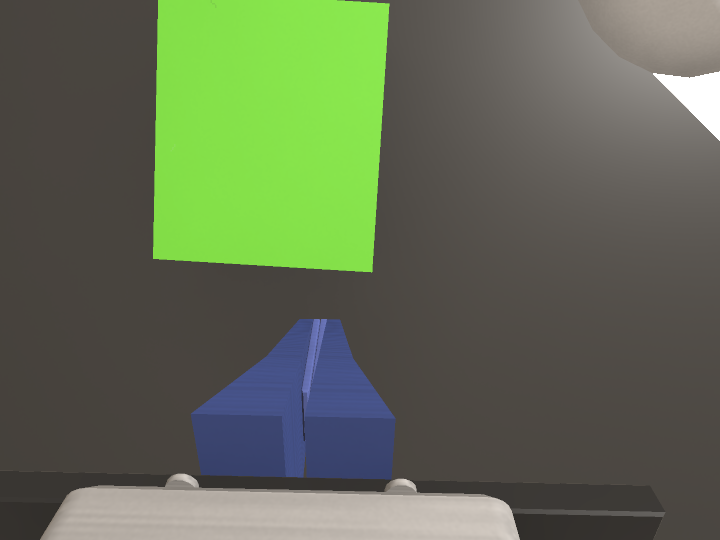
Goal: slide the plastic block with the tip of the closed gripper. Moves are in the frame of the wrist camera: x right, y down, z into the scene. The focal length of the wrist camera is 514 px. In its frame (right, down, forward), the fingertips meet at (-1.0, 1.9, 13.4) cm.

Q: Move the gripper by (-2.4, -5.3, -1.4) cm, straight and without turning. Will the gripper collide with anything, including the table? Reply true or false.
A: true
